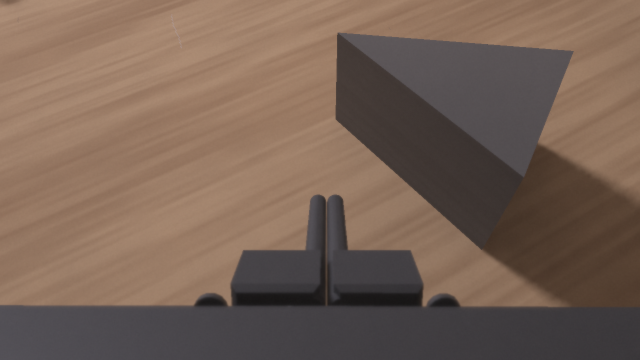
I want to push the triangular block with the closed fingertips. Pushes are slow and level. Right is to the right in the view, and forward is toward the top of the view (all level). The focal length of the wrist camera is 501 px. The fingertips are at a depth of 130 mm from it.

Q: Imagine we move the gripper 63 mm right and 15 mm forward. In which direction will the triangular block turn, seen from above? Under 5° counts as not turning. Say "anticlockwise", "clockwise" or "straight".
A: anticlockwise
